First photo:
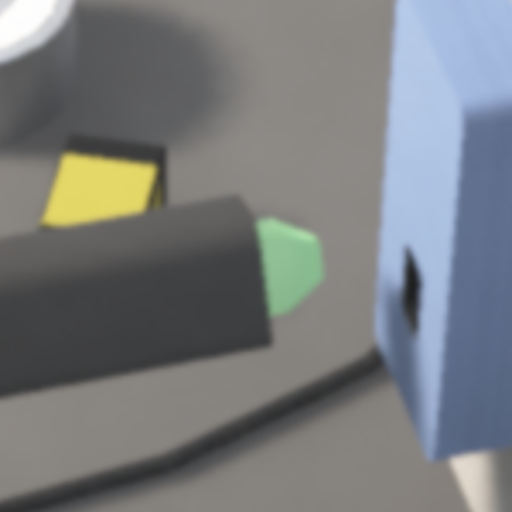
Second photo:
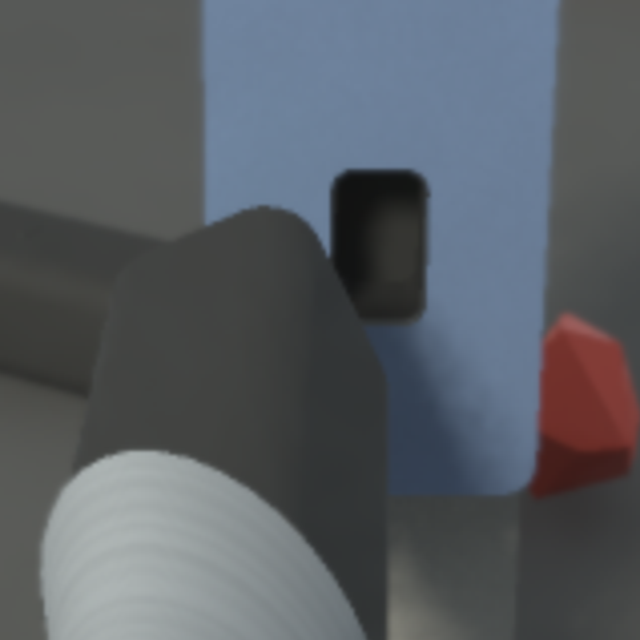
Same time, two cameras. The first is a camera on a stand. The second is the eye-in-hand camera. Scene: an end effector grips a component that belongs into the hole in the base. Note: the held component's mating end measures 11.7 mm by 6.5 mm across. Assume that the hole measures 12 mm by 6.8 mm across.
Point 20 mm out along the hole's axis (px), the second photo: (385, 347)
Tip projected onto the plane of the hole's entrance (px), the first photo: (390, 245)
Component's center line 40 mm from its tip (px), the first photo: (21, 313)
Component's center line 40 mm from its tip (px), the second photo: (228, 558)
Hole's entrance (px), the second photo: (378, 248)
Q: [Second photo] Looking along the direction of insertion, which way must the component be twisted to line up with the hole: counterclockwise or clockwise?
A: clockwise
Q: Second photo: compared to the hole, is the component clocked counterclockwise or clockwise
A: counterclockwise
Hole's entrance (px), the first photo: (411, 292)
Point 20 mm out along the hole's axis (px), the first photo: (264, 319)
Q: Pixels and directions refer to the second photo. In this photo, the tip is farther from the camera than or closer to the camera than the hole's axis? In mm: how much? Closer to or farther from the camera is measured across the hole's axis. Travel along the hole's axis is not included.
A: Closer, 0.1 mm
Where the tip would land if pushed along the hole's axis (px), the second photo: (258, 248)
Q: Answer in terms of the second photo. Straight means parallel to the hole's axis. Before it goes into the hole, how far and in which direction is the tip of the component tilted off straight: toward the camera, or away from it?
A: 2° toward the camera
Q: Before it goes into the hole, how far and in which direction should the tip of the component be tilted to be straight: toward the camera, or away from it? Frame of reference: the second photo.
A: 2° away from the camera
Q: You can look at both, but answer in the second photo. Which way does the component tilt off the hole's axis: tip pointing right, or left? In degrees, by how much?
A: Right, 1°
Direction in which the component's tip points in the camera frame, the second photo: [0.01, -0.48, 0.88]
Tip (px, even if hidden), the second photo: (256, 295)
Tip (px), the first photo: (319, 258)
